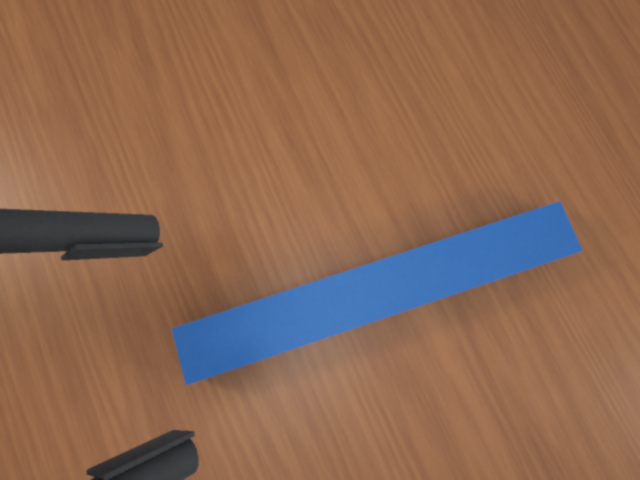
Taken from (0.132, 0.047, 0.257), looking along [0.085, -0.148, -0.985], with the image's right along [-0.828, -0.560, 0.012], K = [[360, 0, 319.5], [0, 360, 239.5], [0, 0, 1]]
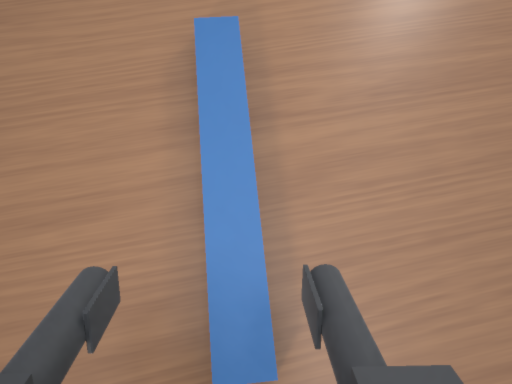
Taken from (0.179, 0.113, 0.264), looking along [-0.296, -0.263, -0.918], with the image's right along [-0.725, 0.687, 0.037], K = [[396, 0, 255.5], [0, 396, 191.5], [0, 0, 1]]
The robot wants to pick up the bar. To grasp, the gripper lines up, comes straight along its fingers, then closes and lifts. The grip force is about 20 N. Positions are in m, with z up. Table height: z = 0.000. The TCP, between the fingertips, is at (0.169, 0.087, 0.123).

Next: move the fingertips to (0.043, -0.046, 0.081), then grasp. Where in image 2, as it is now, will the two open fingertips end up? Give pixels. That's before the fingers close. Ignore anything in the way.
(177, 0) and (279, 2)

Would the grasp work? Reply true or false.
false

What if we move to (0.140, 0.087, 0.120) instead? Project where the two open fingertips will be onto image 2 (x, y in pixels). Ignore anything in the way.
(186, 232) and (354, 231)

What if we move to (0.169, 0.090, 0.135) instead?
(114, 283) and (314, 281)
